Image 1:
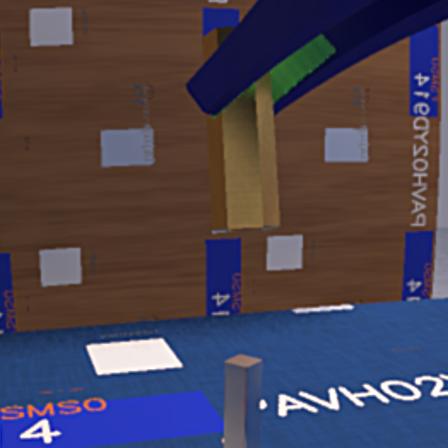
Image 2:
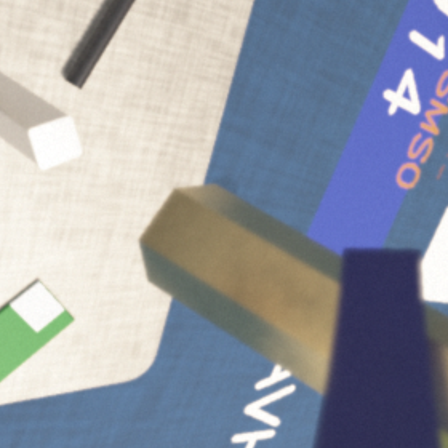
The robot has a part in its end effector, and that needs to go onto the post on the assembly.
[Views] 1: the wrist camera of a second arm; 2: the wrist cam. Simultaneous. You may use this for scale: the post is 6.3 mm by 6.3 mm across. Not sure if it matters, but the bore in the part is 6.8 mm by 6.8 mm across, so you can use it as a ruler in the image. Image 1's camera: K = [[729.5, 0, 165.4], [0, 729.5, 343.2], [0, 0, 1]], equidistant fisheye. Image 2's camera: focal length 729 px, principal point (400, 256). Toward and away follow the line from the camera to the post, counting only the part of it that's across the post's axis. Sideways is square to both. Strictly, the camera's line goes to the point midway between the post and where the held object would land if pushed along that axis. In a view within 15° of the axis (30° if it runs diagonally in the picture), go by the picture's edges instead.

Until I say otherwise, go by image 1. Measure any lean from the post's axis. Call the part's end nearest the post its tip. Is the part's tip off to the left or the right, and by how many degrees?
The right, 3°
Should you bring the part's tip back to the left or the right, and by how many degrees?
The left, 3°
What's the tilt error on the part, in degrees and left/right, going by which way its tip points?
3° right
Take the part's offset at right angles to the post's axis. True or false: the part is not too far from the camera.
False
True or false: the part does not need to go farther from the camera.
True
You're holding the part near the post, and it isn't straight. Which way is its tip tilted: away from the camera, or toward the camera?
toward
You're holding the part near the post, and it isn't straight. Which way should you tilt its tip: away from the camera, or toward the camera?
away
